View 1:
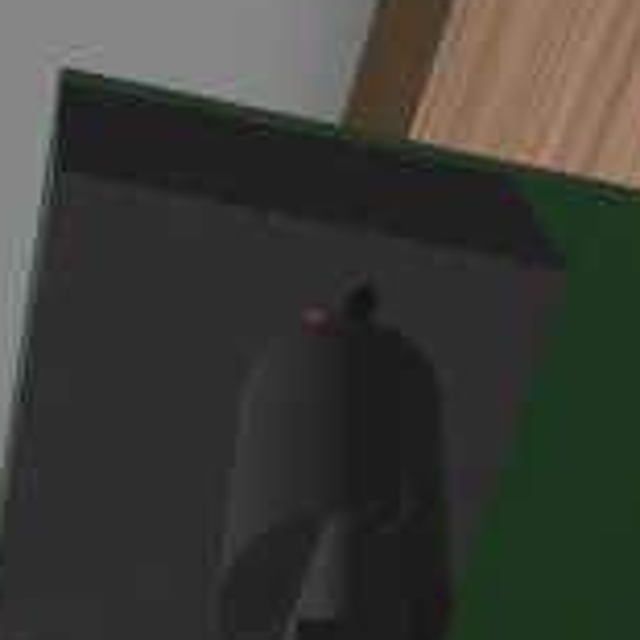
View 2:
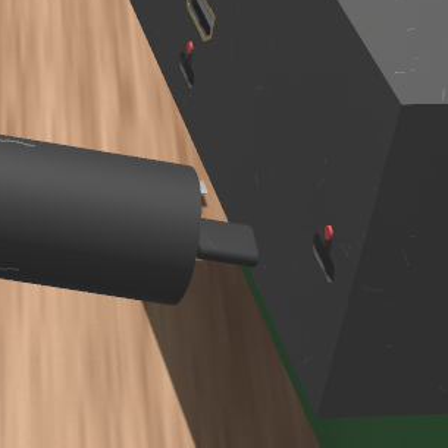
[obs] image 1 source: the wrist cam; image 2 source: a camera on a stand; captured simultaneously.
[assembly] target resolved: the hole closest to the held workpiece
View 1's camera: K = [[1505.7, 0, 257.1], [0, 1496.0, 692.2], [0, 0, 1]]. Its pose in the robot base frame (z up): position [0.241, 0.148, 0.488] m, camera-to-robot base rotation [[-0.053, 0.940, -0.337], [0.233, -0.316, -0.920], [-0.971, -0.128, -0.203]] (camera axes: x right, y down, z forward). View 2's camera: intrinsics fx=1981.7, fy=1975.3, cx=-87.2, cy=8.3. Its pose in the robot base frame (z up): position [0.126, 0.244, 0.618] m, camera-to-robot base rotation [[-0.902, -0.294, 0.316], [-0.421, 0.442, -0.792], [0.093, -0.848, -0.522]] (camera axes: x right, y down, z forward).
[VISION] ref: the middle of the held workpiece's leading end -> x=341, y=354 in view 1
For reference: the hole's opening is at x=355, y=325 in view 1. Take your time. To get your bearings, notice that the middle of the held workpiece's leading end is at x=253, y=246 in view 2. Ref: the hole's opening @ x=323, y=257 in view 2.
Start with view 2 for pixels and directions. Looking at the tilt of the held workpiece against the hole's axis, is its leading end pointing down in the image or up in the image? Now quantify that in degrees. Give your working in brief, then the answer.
Leading end at x=253, y=246
30 mm back along its center line: x=37, y=212
If it were straight, that would be at x=37, y=250
The difference has a component of 38.7 px up in the image
At about 7.52 px/mm, that's 38.7 / 7.52 = 5.1 mm
Its back end leans asin(5.1 / 30) = 10° that way, so its leading end points down in the image
Final answer: 10° down
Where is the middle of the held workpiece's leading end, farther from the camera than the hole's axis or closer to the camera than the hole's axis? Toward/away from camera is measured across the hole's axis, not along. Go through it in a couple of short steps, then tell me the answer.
View 2: leading end at x=253, y=246, hole at x=323, y=257
View 1: leading end at x=341, y=354, hole at x=355, y=325
Let g be the gap along the axis, d the offset away from view 2's camera, and s the offset downward in view 2
s ≈ -1.7 mm
In view 2 it looks 9.3 mm out along the axis: 0.93 g + 0.37 d = 9.3
In view 1 it looks 2.1 mm out along the axis: 0.43 g + 0.89 d - 0.12 s = 2.1
Solving: g = 11.3 mm, d = -3.3 mm
Final answer: closer
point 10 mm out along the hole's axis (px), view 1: x=369, y=368
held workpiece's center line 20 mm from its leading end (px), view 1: x=338, y=475
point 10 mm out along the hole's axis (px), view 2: x=254, y=259
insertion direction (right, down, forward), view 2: [0.99, 0.00, 0.17]
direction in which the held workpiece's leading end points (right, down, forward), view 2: [0.98, 0.17, 0.11]
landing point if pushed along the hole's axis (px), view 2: x=331, y=245
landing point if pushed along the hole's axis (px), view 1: x=327, y=307
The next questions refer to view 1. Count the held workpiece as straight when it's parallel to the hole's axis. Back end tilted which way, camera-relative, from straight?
Away from the camera.
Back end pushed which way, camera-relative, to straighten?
Toward the camera.
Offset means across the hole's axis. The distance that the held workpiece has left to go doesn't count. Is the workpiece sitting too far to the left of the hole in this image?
Yes
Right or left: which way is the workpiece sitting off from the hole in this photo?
left
